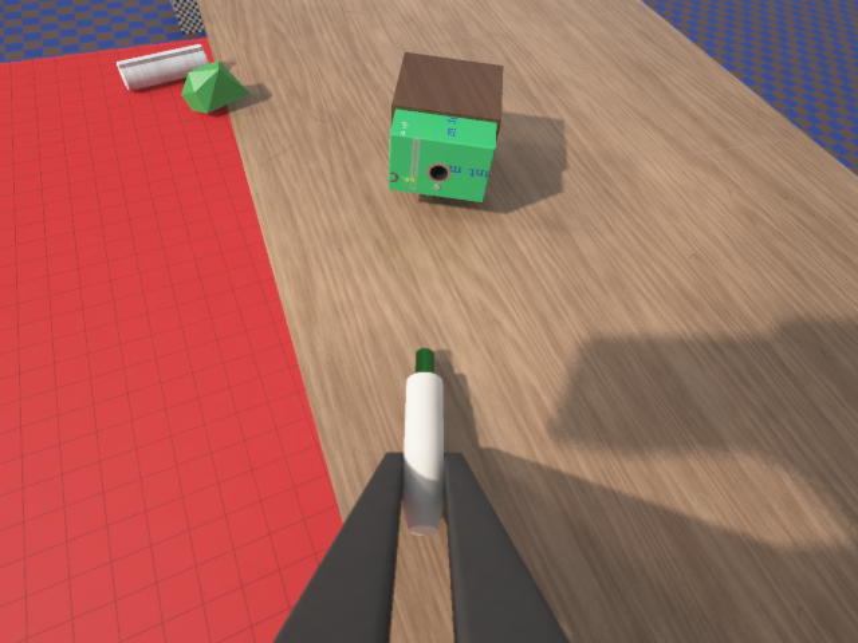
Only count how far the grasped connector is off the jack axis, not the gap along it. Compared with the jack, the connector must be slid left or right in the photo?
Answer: Left

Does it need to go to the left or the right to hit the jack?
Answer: left

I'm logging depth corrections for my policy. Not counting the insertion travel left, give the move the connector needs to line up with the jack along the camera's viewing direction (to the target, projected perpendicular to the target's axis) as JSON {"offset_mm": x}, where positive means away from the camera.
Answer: {"offset_mm": -17.1}

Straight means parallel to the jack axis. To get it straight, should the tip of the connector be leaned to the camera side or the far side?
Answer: Lean it 7° to the camera side.

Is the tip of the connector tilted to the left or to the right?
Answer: The tip is tilted to the left.

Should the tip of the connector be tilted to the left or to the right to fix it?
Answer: The tip should be tilted to the right.

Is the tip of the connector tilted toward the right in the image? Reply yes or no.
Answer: no
